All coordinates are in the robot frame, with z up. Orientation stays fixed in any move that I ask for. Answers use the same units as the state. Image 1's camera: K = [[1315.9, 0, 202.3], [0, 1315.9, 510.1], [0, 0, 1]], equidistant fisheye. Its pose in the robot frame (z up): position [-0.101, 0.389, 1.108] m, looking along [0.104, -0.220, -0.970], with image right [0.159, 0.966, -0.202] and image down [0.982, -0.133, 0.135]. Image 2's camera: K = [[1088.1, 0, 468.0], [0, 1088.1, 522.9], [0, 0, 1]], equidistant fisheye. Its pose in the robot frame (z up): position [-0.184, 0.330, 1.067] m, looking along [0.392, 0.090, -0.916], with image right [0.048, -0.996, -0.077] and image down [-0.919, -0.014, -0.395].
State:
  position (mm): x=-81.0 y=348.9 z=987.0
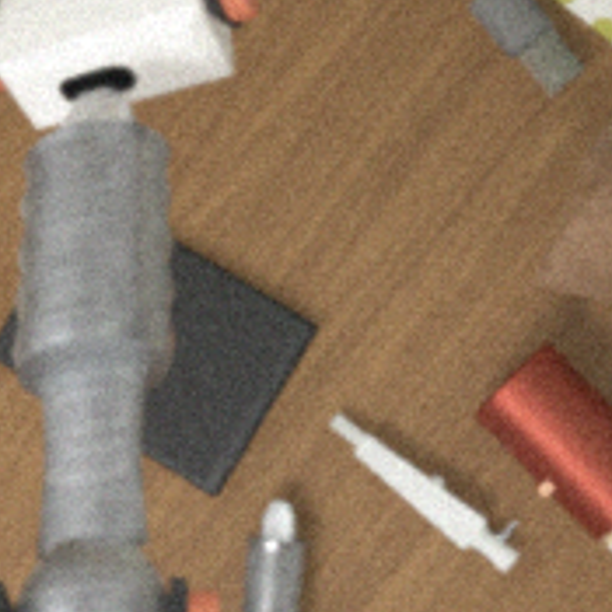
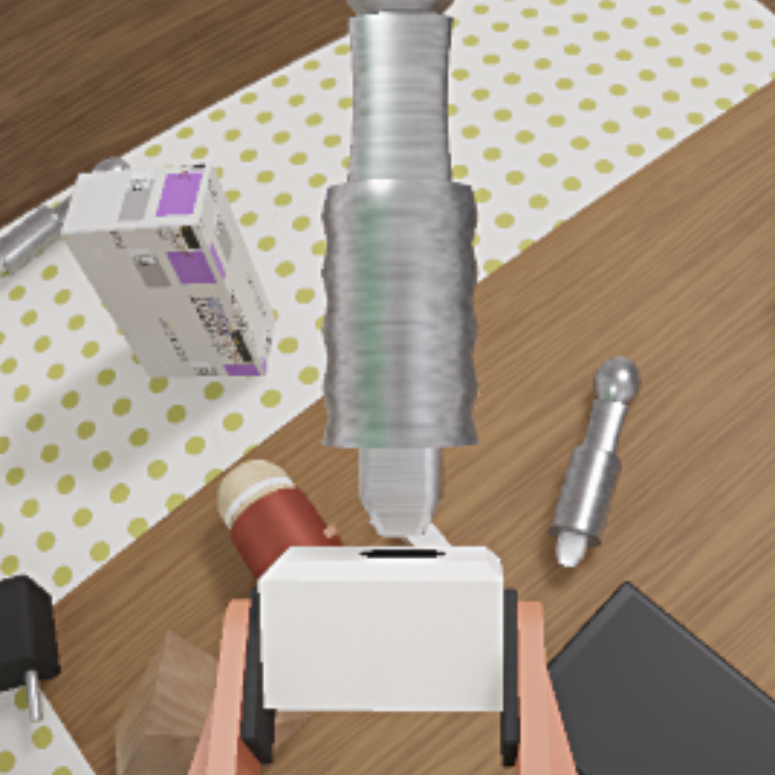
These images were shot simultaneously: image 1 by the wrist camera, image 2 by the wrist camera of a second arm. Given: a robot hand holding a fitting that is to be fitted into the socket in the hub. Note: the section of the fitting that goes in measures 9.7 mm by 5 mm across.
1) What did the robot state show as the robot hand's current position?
x=-81.0 y=348.9 z=987.0
